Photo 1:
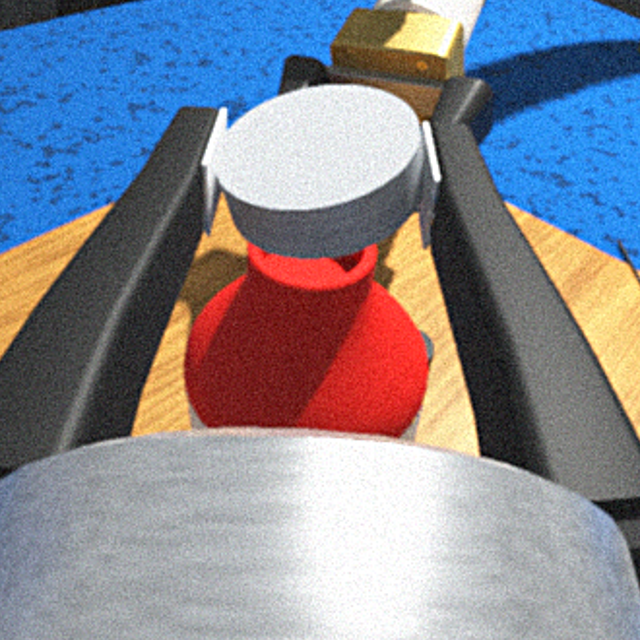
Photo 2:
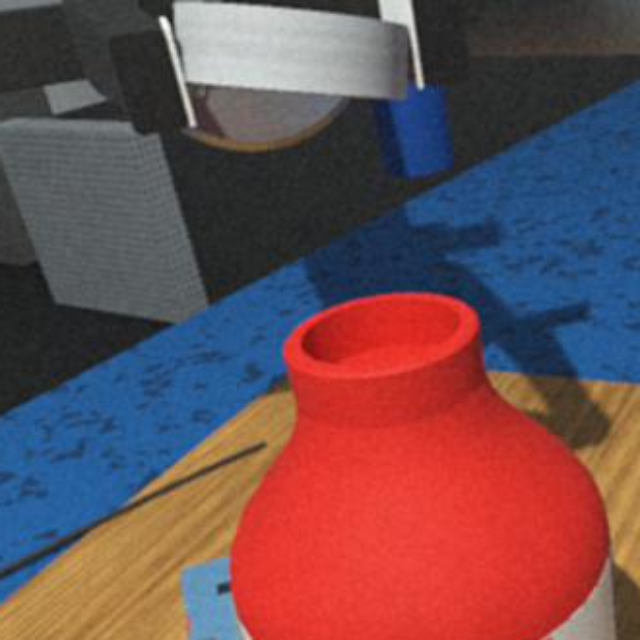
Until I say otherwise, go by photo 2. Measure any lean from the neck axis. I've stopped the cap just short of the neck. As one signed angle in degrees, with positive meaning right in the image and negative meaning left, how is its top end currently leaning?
12°

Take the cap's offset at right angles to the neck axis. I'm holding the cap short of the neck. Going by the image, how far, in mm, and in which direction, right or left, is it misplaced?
7 mm, left

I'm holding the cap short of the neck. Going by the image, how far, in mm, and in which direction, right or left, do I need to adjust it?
7 mm, right

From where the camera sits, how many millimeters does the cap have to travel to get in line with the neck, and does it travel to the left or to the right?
7 mm, to the right

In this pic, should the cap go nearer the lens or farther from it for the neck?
Nearer

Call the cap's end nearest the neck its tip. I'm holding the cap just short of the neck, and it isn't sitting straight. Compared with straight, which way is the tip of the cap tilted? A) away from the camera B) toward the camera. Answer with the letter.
B

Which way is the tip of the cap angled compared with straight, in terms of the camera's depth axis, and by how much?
Toward the camera, 8°

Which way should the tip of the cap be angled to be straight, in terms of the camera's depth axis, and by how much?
Away from the camera, 8°
